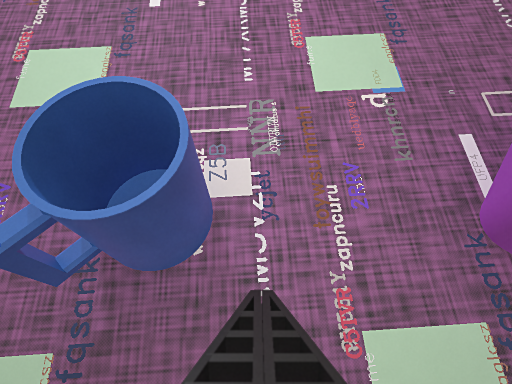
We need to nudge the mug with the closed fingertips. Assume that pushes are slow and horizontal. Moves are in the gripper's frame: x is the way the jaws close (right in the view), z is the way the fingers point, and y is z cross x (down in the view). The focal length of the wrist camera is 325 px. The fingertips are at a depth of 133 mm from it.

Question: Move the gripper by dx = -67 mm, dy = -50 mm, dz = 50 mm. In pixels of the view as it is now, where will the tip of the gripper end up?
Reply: (127, 155)

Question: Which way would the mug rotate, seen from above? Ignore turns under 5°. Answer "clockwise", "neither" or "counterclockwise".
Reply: counterclockwise
